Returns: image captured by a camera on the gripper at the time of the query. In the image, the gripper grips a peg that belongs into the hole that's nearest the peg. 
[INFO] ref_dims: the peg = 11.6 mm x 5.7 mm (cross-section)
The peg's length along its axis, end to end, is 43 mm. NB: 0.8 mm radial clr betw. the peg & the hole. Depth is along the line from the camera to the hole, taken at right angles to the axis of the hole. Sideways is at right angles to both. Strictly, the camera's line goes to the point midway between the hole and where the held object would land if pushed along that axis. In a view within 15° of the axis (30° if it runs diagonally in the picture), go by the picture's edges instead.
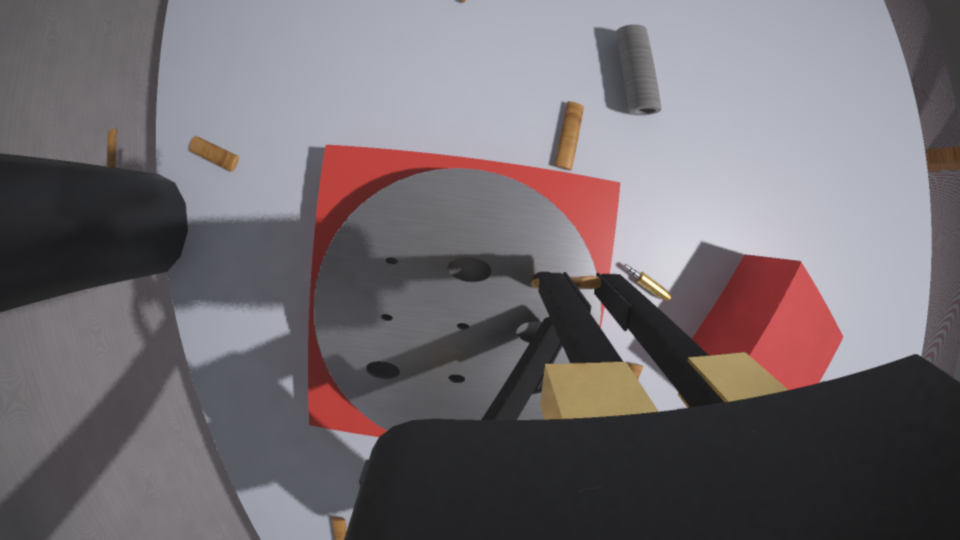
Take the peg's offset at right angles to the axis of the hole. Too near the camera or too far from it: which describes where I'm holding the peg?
Too near the camera.
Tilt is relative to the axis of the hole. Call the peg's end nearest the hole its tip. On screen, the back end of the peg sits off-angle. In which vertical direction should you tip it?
Down
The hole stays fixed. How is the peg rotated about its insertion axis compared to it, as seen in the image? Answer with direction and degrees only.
counterclockwise 5.5 degrees
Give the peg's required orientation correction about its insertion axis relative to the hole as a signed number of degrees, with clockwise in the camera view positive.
5.5°
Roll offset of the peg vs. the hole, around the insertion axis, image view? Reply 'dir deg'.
ccw 5.5
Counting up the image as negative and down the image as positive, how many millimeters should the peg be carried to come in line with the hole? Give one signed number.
-3.8 mm
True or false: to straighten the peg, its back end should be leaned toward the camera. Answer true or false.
true
